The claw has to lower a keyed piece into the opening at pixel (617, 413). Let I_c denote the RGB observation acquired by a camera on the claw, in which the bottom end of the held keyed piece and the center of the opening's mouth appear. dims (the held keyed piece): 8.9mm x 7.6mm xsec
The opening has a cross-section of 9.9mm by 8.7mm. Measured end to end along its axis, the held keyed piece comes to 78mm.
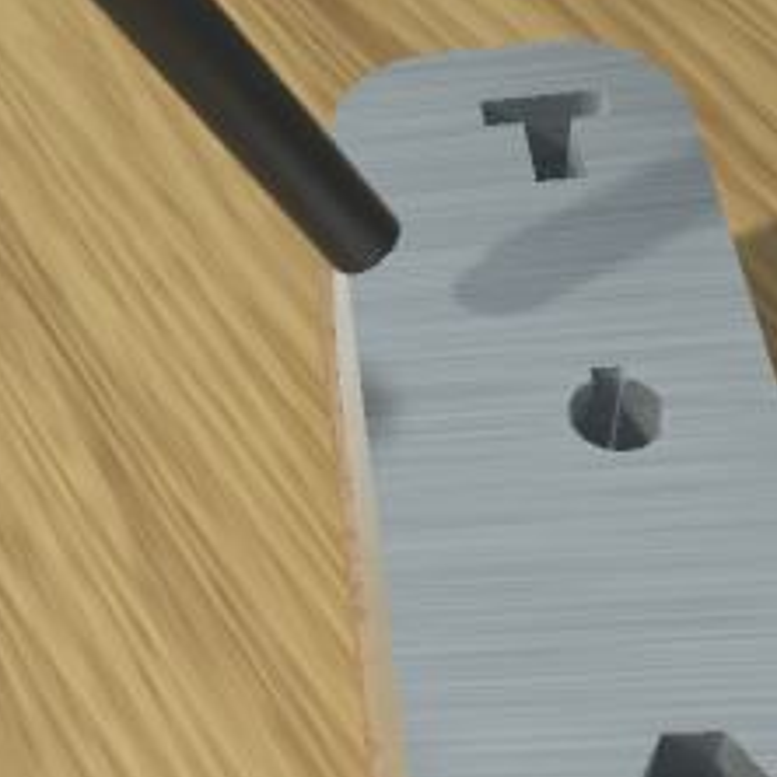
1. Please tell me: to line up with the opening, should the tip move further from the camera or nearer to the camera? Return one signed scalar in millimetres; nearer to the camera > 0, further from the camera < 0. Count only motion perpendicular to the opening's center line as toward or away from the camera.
+9
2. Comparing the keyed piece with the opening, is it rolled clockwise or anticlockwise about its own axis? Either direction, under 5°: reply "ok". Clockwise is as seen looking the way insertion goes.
ok
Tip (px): (366, 243)
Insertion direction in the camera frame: [0.19, 0.62, 0.76]
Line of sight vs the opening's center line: 38°
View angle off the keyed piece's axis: 49°
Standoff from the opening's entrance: 12 mm
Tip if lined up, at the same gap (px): (631, 330)
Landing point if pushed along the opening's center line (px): (366, 325)
